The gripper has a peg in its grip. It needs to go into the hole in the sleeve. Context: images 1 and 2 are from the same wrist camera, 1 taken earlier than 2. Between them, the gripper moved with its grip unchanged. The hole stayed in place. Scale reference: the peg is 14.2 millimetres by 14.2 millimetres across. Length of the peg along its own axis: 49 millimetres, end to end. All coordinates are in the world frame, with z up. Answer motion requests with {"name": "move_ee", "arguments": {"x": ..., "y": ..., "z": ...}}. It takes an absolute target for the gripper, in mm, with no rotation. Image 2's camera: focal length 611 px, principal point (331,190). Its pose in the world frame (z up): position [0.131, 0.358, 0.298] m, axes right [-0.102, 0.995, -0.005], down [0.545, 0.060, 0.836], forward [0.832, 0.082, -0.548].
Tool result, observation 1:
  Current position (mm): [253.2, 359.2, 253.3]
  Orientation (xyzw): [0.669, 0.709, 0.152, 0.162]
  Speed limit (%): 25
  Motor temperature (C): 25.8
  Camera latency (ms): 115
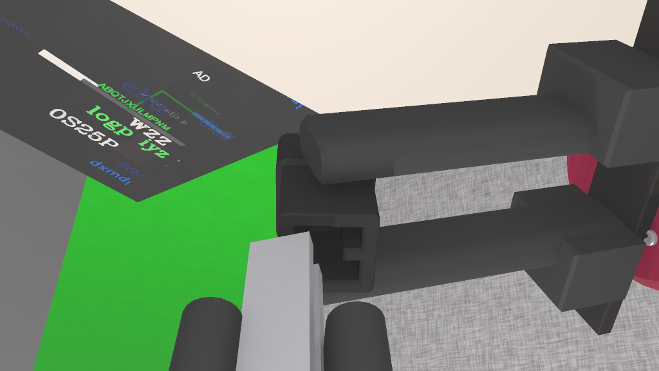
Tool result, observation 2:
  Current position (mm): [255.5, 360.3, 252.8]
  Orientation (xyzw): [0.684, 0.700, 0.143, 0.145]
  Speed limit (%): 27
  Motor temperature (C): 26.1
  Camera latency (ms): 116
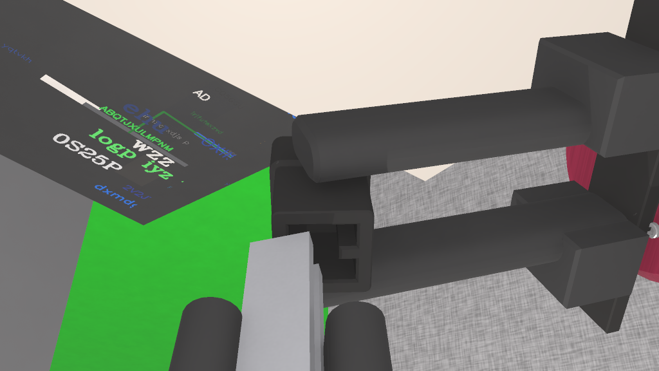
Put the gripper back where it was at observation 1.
{"name": "move_ee", "arguments": {"x": 253.2, "y": 359.2, "z": 253.3}}
